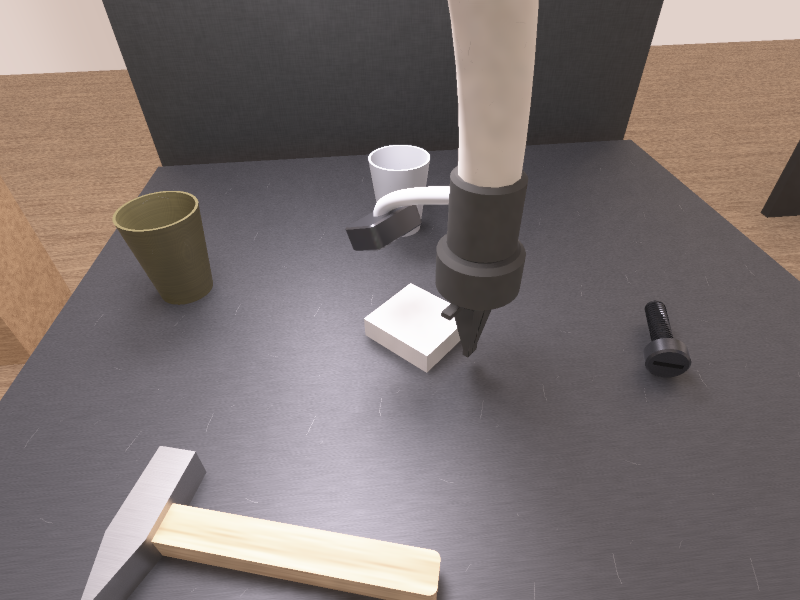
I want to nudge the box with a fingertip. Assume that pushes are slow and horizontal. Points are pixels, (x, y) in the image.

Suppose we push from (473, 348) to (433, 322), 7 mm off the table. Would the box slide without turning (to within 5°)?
No.
